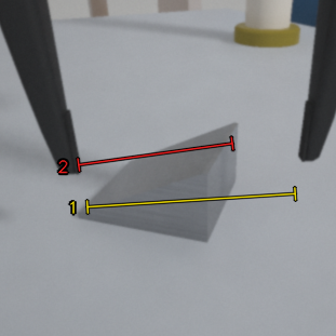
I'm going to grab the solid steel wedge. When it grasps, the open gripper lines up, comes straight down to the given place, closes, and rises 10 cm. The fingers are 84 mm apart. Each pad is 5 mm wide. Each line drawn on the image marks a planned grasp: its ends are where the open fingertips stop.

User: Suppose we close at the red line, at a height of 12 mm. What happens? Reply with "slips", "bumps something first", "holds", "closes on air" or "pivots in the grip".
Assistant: slips
